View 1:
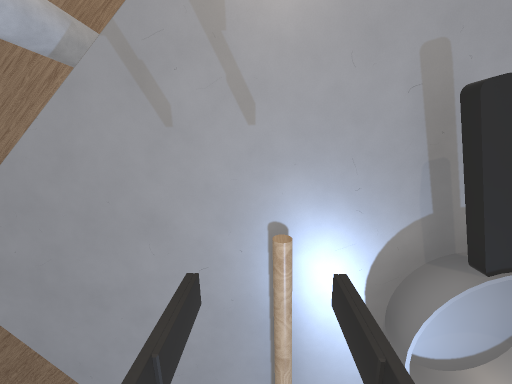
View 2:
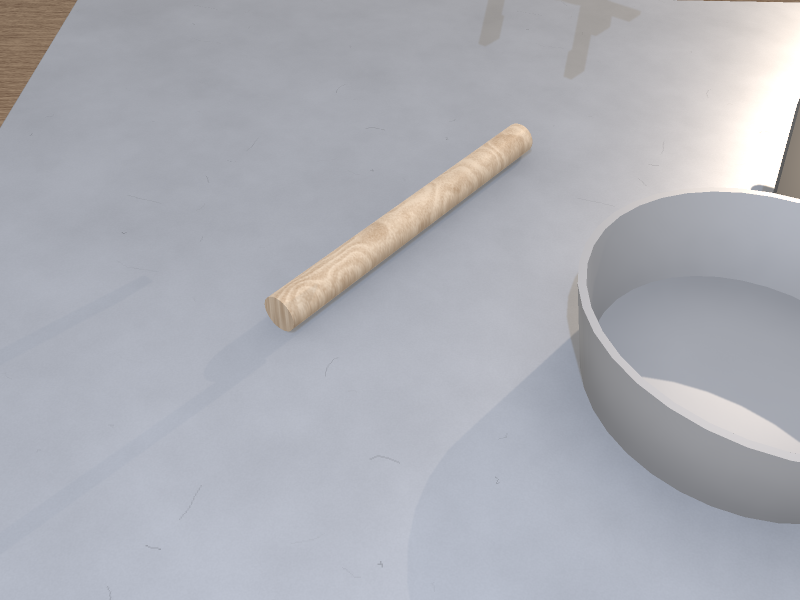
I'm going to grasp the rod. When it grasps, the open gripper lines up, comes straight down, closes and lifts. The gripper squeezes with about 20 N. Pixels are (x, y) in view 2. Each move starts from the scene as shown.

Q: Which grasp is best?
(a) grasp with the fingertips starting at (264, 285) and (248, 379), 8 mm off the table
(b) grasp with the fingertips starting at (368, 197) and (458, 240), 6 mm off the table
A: (b)

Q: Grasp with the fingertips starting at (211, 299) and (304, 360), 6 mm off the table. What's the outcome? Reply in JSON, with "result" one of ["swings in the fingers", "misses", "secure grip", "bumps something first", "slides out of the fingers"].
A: {"result": "misses"}

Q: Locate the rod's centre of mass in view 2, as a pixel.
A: (415, 214)

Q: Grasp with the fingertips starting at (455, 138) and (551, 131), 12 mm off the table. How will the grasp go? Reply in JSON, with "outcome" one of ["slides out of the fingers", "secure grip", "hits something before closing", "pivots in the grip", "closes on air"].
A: {"outcome": "slides out of the fingers"}

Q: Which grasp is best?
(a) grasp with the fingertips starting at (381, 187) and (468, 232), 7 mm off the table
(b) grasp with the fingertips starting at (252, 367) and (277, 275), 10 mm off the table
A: (a)

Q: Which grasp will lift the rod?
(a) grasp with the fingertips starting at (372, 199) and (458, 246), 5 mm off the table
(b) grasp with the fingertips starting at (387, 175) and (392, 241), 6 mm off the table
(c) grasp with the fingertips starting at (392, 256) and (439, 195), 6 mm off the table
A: (a)
